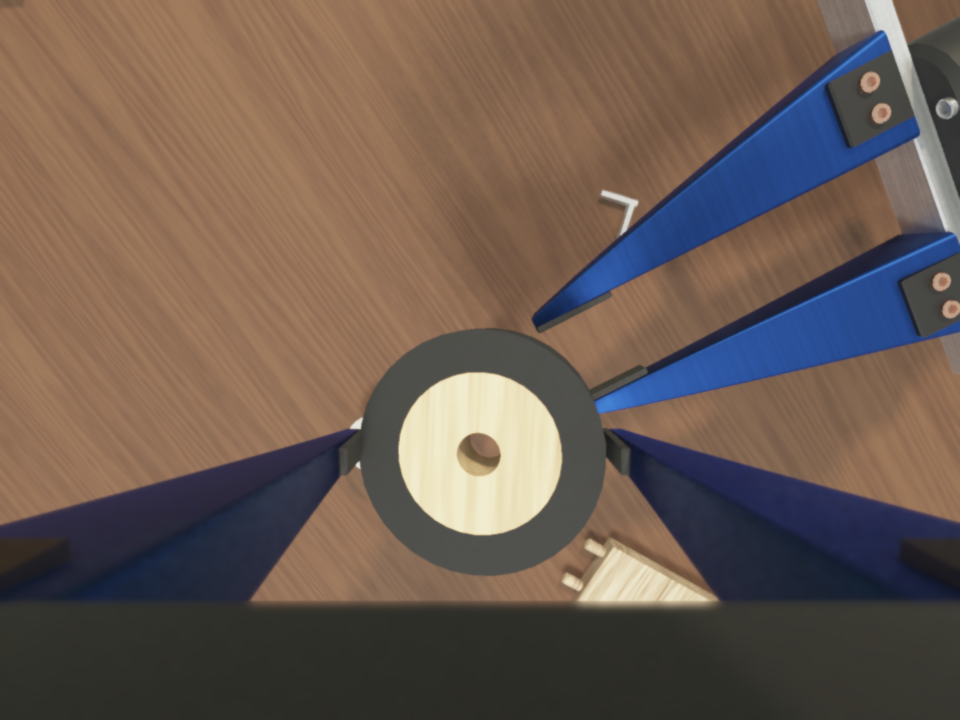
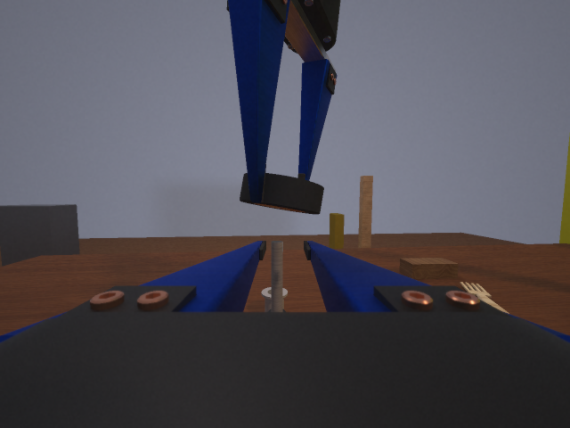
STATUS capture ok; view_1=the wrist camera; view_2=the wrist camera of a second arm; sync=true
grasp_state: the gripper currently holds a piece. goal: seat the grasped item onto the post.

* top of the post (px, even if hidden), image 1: [501, 413]
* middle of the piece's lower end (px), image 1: [489, 437]
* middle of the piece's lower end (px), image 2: [279, 208]
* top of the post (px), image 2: [277, 241]
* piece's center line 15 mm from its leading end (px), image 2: [283, 186]
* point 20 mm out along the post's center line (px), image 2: [277, 212]
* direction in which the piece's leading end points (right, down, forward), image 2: [-0.17, 0.99, -0.02]
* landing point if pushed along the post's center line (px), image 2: [279, 240]
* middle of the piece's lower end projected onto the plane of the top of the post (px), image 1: [487, 413]

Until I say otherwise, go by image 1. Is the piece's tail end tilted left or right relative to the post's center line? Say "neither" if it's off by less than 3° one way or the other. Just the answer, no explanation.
left

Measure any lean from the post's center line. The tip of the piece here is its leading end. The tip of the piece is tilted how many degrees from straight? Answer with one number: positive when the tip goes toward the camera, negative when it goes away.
-7°

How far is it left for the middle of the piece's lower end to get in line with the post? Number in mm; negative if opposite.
-4
